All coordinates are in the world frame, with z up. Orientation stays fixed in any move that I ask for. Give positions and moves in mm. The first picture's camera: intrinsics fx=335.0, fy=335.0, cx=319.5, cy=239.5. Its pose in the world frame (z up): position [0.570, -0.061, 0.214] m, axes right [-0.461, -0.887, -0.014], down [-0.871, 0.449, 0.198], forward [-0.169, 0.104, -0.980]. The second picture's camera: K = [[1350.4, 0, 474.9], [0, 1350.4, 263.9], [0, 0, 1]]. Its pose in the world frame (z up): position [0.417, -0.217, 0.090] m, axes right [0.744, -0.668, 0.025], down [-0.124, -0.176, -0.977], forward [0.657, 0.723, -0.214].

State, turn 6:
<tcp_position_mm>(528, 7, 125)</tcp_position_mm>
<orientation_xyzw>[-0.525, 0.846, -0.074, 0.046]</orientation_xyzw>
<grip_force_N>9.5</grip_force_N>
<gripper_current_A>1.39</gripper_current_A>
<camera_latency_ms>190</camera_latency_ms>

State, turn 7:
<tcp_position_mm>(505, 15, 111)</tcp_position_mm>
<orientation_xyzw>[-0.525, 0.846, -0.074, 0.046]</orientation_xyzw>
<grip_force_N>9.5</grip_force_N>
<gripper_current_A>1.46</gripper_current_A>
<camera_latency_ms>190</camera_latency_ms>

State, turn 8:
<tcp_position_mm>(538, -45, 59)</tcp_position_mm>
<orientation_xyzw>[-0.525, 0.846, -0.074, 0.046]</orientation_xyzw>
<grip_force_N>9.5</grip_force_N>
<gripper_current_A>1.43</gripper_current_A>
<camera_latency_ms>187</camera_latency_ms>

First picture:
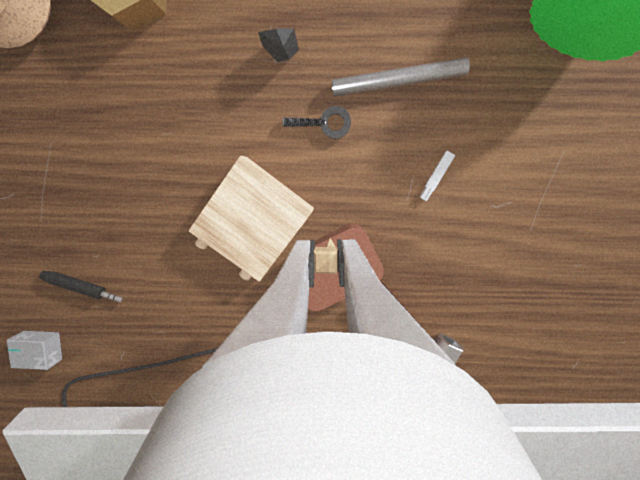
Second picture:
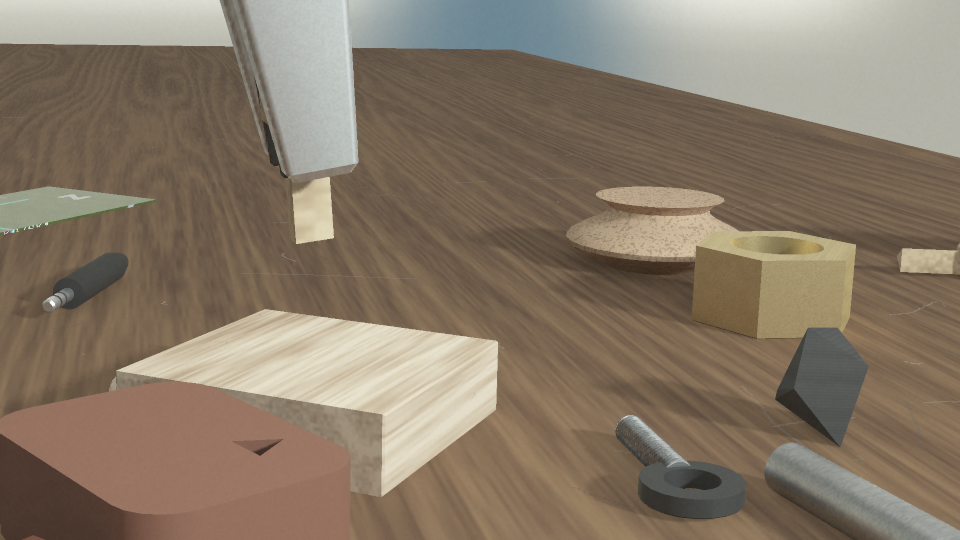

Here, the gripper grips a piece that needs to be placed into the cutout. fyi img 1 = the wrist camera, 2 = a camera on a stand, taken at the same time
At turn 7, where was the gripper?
(505, 15, 111)

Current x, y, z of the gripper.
(538, -45, 59)

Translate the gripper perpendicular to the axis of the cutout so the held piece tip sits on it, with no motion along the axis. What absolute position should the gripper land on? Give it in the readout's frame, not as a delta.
(526, -49, 59)
